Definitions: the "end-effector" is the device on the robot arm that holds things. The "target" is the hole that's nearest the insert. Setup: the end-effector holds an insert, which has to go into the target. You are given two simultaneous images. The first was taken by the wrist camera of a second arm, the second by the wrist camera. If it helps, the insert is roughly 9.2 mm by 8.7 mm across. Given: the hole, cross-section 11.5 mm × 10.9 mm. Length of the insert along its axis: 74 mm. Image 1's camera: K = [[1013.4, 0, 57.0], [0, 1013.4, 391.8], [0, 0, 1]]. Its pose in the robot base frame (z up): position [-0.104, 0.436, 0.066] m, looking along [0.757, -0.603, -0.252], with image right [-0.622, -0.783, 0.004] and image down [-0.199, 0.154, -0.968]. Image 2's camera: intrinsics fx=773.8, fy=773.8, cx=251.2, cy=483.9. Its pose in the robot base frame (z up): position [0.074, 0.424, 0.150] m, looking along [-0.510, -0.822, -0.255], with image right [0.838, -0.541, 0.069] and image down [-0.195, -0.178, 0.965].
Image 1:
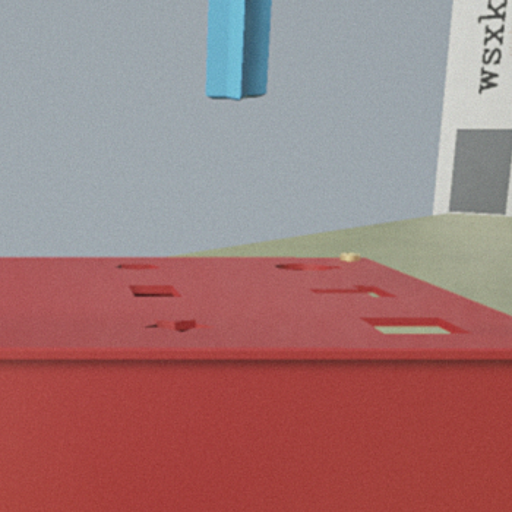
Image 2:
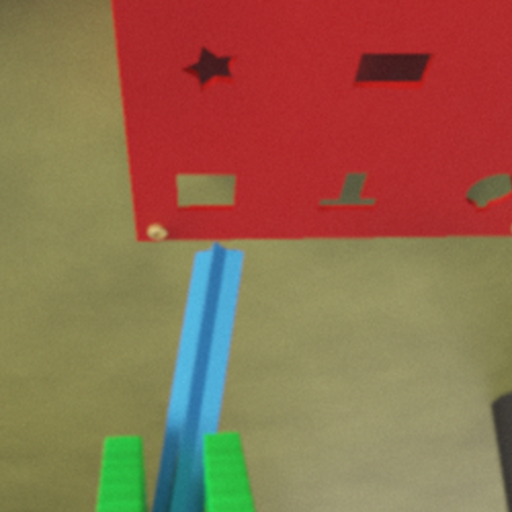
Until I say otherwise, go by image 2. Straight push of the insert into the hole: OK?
No. Tilt the insert's tail end 11.2 degrees right and 3.3 degrees away from the camera, pivoting on its tip. Move the insert 7.4 mm toward the camera. Then push it straight in.
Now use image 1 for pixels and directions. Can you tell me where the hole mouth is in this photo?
(177, 325)
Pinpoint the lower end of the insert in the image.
(234, 97)
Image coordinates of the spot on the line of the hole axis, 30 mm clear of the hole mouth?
(184, 130)
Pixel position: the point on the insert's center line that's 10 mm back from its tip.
(237, 27)
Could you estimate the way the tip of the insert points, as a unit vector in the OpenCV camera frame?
[0.03, 0.90, 0.44]
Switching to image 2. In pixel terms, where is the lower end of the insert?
(222, 254)
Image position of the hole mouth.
(211, 70)
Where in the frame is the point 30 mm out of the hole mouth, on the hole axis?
(221, 207)
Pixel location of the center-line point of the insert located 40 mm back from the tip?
(190, 452)
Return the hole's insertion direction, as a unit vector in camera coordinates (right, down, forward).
[-0.07, -0.96, 0.25]
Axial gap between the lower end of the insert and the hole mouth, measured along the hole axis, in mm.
35.0 mm
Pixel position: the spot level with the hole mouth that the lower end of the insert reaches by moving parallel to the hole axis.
(211, 98)
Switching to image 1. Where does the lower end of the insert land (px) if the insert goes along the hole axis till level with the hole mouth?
(223, 324)
